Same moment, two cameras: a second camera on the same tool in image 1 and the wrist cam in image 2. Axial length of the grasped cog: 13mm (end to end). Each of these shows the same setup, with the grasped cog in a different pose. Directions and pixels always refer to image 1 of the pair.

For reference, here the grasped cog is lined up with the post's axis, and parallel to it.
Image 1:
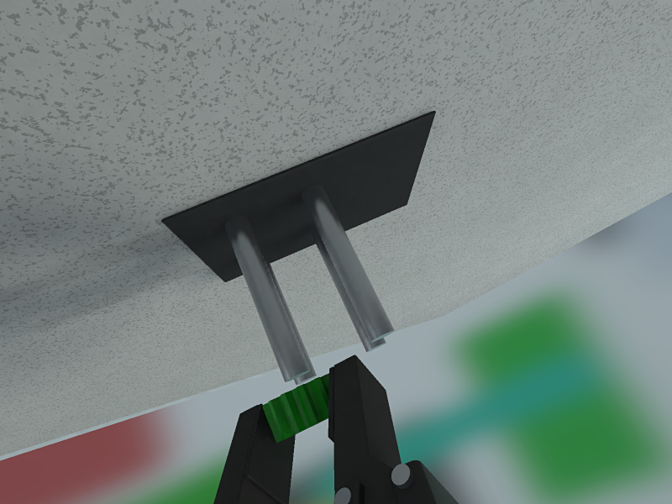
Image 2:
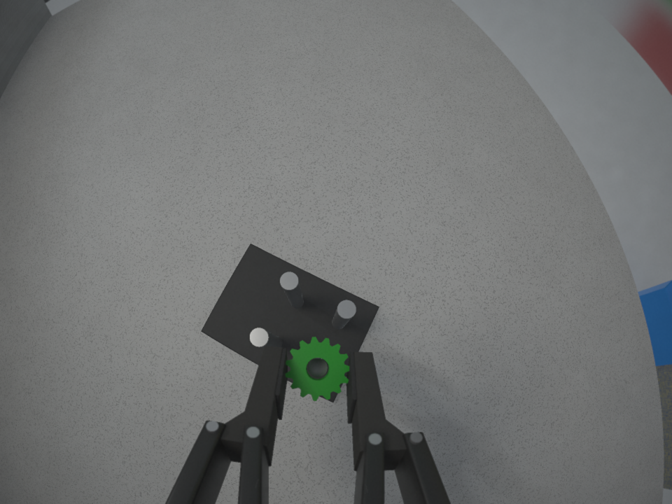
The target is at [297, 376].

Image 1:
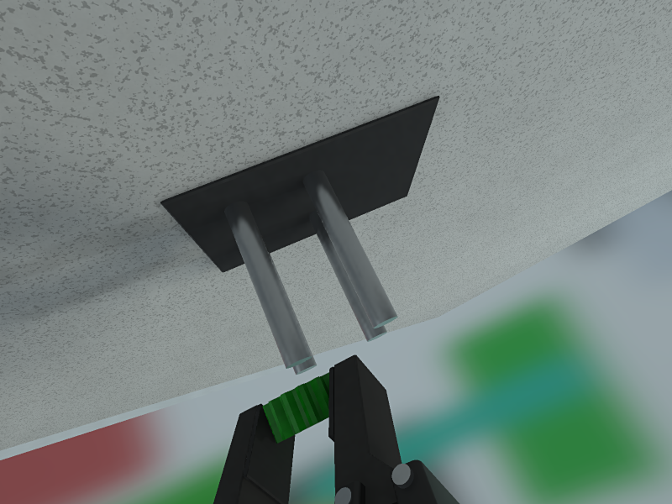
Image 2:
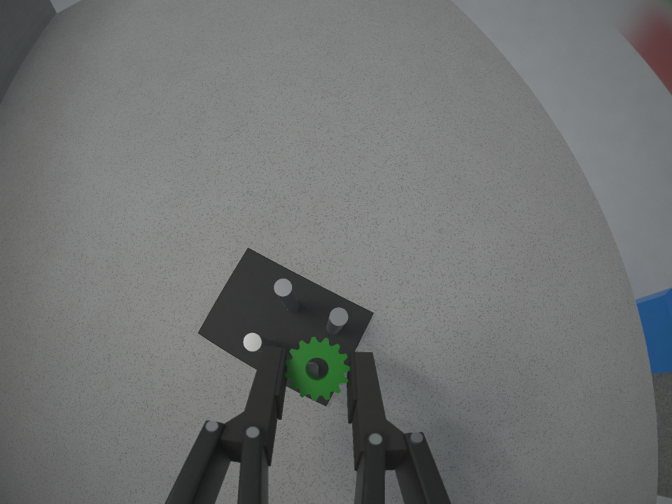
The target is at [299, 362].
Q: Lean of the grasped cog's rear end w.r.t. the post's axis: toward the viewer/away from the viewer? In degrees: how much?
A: 0 degrees

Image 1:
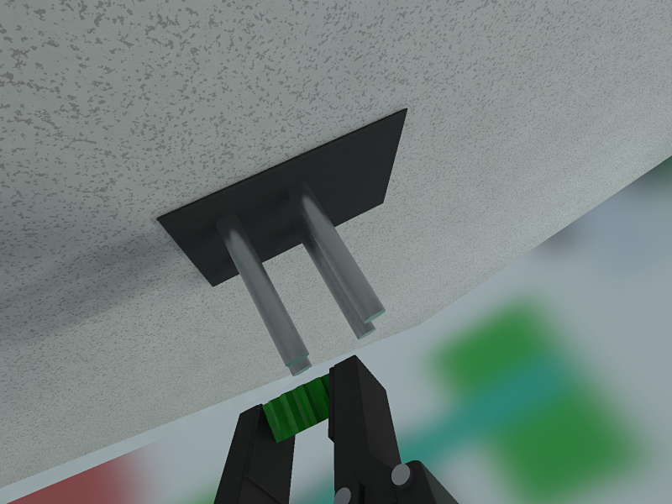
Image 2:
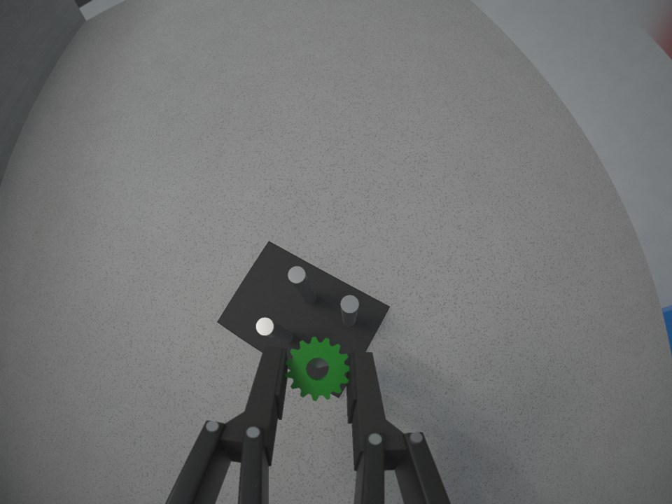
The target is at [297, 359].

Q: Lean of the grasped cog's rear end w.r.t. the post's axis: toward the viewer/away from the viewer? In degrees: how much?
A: Away, 2 degrees

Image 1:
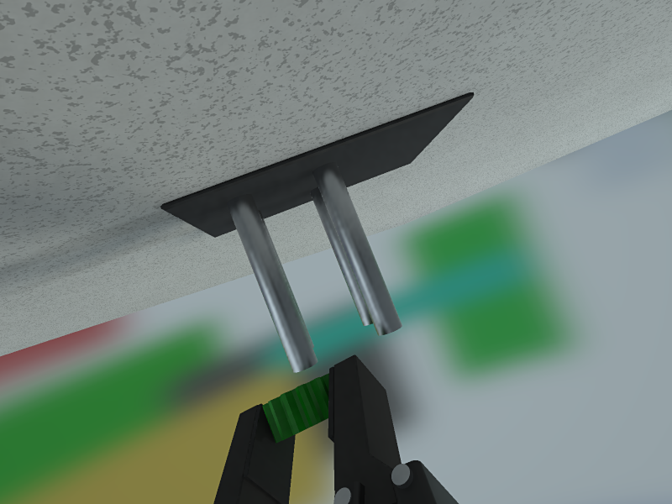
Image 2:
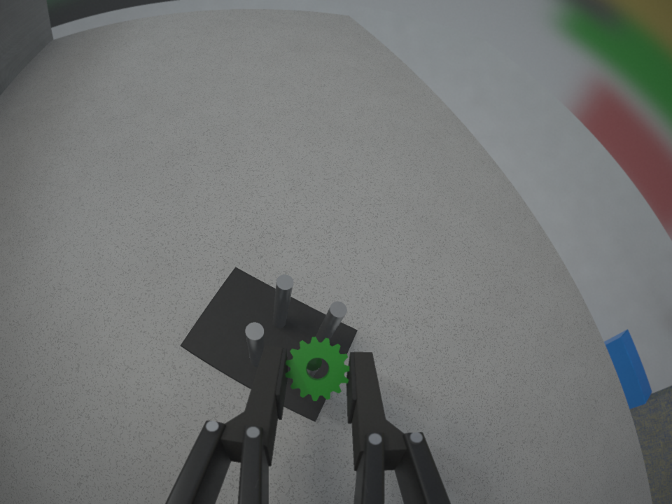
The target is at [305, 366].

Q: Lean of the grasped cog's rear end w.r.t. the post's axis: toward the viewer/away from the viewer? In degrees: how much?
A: Toward, 17 degrees

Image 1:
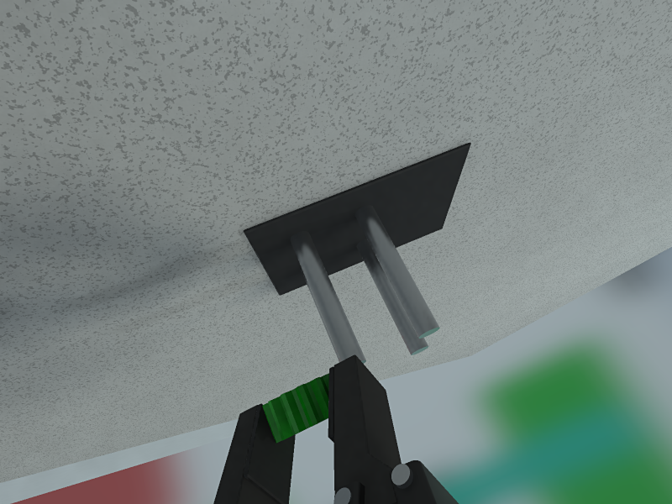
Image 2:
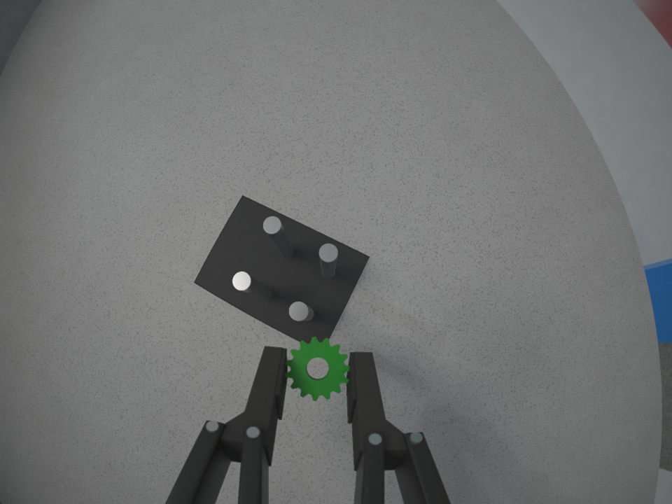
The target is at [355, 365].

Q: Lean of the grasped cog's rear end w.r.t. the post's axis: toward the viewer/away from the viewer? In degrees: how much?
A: Away, 7 degrees

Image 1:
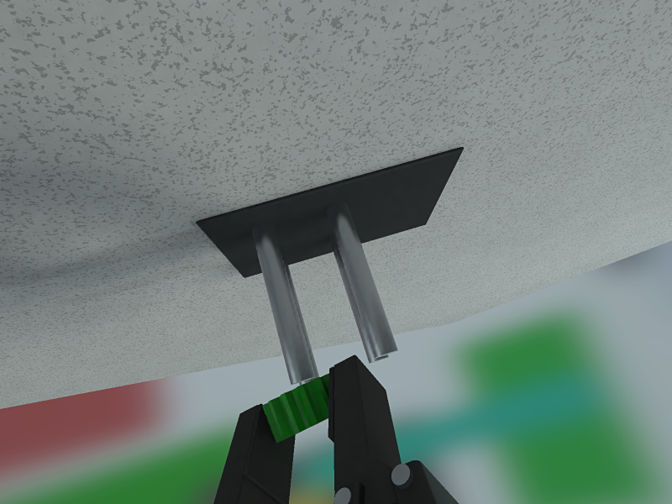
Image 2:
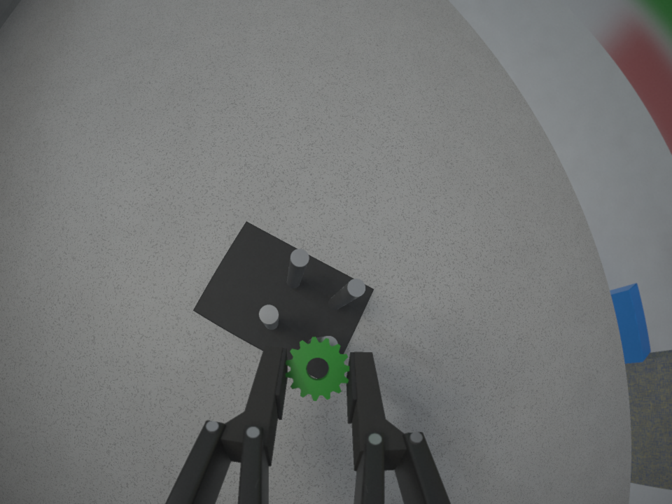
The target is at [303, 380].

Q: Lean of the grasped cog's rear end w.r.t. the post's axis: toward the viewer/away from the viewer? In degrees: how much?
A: Toward, 2 degrees
